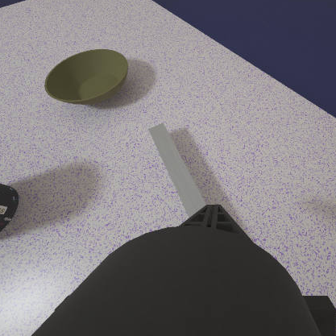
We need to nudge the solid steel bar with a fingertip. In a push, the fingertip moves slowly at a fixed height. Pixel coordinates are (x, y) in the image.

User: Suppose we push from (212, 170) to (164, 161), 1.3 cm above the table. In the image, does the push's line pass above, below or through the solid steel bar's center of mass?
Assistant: Above it

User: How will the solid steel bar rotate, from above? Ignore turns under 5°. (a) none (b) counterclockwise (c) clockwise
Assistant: b
